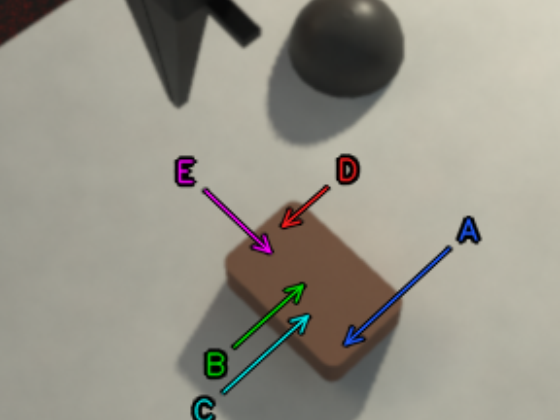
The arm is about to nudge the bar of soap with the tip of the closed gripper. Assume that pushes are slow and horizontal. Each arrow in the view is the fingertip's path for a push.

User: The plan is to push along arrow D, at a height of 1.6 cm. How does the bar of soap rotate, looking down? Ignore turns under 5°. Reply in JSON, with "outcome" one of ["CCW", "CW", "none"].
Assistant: {"outcome": "CCW"}
